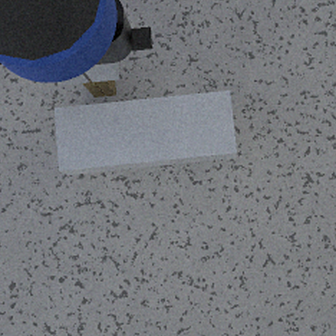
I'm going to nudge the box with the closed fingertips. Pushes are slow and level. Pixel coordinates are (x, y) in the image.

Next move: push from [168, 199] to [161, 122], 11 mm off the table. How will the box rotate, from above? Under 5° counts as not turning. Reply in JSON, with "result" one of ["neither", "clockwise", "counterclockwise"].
{"result": "counterclockwise"}
